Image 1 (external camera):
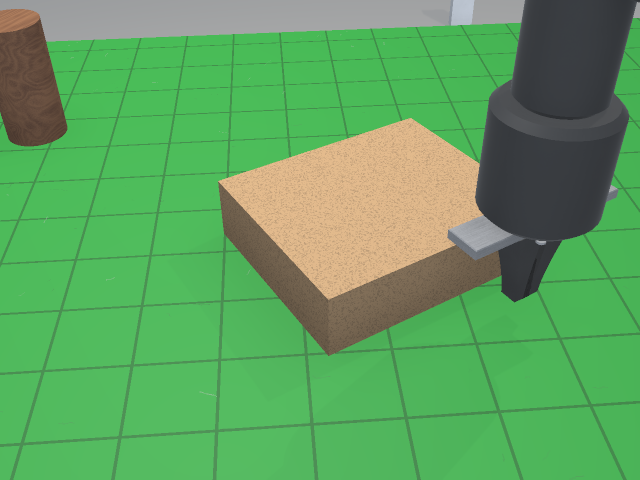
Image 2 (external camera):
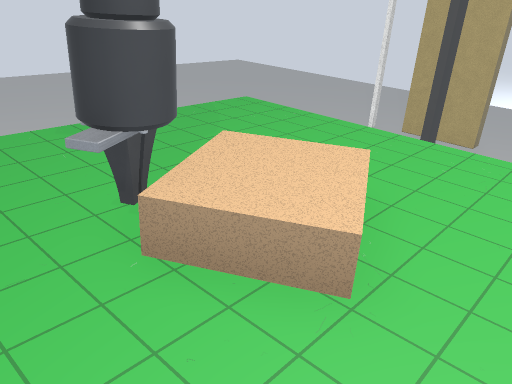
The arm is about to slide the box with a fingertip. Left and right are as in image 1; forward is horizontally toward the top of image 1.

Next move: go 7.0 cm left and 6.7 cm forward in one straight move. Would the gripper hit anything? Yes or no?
Yes
